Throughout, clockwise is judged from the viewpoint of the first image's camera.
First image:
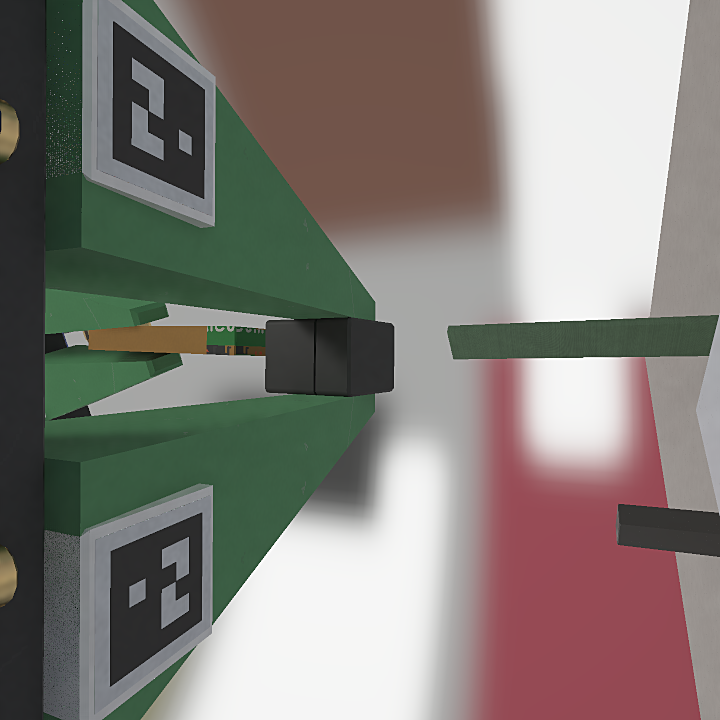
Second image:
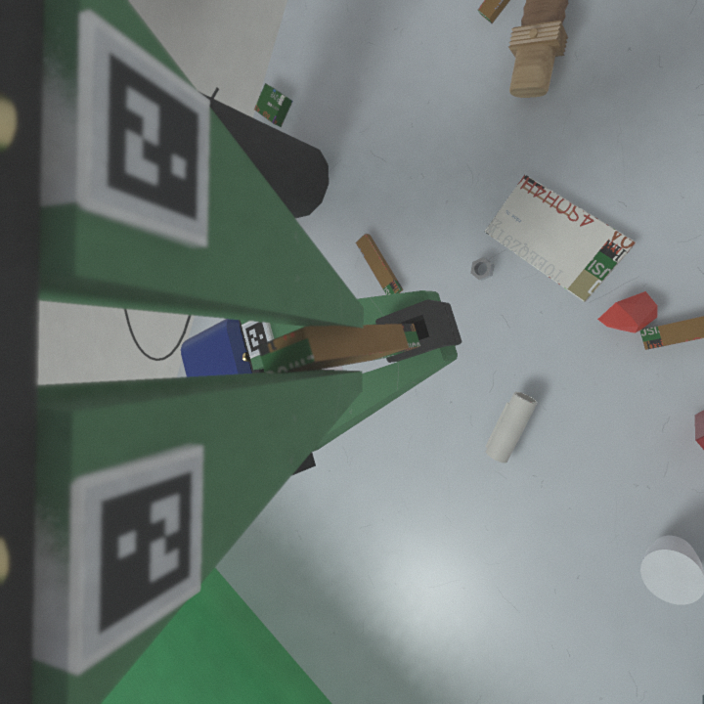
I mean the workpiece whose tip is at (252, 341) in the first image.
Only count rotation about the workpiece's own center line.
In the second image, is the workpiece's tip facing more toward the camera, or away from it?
away

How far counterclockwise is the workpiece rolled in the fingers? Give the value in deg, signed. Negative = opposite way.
-19

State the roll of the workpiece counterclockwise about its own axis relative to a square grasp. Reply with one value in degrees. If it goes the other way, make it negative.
-19
